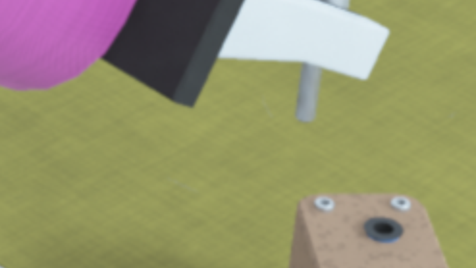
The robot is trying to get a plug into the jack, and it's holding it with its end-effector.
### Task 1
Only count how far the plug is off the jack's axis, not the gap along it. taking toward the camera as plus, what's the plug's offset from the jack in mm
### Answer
+3.6 mm
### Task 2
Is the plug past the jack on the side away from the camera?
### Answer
No
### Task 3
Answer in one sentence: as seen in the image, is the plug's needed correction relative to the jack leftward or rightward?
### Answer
Its needed correction is rightward.
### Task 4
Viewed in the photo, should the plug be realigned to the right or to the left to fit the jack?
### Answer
Right
